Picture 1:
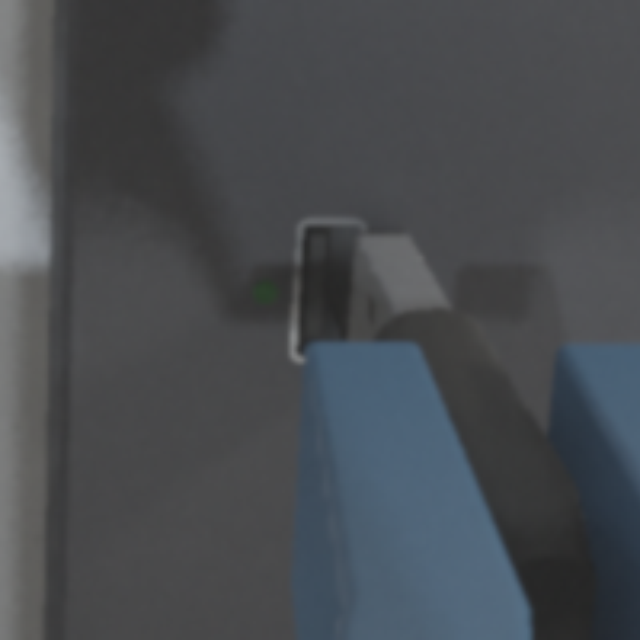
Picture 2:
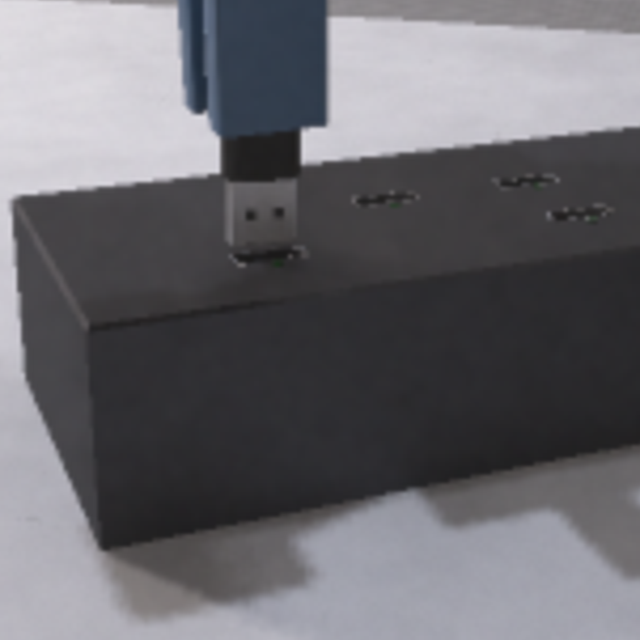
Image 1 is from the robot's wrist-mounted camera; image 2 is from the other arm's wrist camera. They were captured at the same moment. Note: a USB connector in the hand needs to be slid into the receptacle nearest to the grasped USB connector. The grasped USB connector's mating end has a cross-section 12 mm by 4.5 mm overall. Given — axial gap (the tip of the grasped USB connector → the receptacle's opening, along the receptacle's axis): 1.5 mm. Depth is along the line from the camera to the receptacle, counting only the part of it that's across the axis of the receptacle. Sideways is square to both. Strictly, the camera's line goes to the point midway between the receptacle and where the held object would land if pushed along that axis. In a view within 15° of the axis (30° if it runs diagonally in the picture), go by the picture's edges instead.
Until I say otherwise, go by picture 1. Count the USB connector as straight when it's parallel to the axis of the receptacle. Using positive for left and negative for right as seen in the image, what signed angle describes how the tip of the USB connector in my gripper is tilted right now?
3°
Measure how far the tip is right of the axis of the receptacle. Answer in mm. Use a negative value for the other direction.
3.5
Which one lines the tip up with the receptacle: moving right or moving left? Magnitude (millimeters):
3.5 mm left
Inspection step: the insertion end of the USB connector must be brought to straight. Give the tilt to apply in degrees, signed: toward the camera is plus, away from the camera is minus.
-4°
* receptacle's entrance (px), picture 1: [328, 291]
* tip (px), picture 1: [376, 297]
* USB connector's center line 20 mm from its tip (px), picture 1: [455, 451]
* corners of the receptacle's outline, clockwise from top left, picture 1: [302, 223], [362, 223], [353, 357], [294, 357]
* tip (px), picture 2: [261, 241]
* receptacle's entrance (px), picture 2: [269, 255]
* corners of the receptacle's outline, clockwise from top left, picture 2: [231, 255], [298, 246], [306, 255], [239, 264]
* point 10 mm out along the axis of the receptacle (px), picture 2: [267, 202]
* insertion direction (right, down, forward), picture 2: [0.00, 0.96, 0.28]
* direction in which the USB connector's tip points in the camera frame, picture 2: [-0.02, 0.98, 0.20]
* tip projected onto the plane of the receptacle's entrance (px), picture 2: [262, 249]
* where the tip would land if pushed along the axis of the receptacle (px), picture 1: [372, 288]
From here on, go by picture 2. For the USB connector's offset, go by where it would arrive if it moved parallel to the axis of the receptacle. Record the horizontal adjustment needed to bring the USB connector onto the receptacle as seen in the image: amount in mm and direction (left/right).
1.3 mm right
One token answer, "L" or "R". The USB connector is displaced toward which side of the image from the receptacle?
L
